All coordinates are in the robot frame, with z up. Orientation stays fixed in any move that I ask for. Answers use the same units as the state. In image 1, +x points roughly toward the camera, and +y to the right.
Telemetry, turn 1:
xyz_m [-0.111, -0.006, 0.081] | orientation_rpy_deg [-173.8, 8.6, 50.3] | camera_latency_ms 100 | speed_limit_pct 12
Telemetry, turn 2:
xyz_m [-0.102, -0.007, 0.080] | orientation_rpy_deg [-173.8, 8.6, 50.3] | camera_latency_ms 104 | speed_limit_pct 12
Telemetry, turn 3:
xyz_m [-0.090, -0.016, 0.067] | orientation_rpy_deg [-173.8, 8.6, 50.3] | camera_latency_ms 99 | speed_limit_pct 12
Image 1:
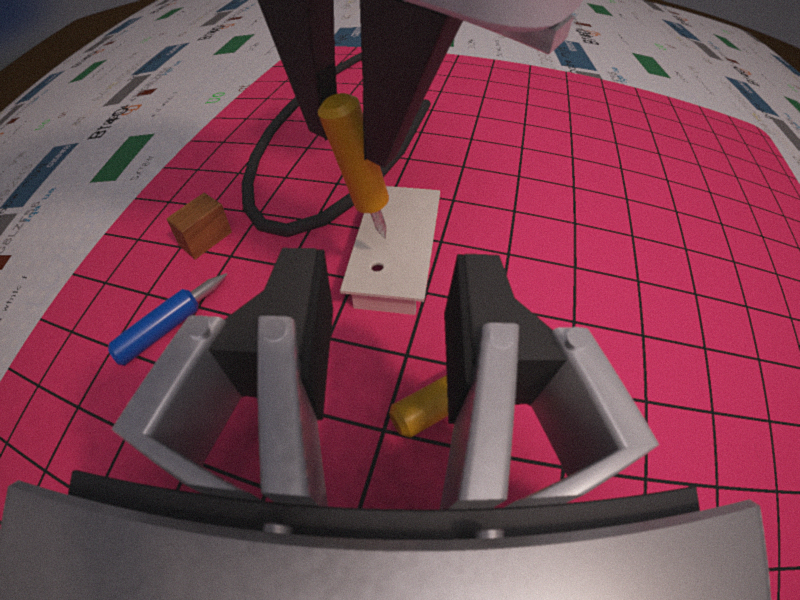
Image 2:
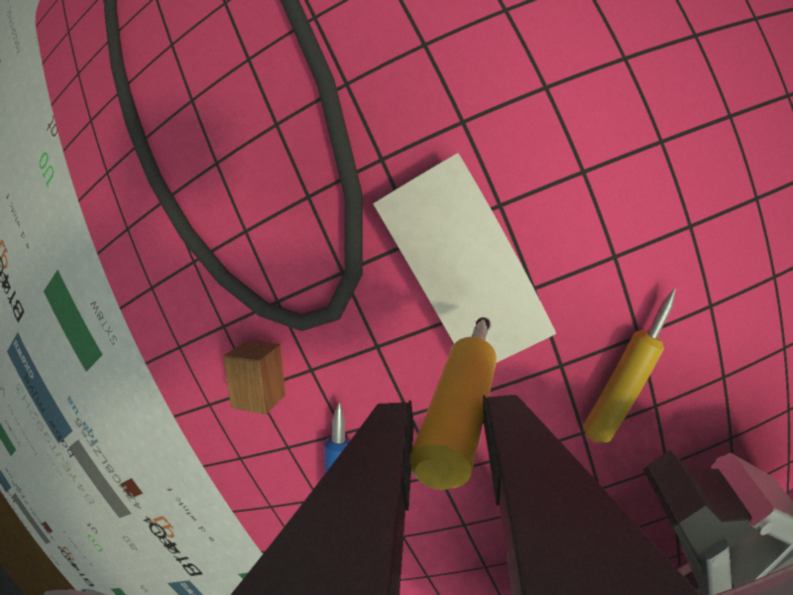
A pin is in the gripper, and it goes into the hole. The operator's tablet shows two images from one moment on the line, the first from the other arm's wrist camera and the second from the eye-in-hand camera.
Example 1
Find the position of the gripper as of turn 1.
[-0.111, -0.006, 0.081]

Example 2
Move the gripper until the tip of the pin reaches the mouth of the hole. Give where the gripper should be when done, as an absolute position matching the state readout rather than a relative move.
[-0.087, -0.020, 0.055]

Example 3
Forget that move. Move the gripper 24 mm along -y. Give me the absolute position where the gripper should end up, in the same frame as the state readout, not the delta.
[-0.090, -0.040, 0.067]
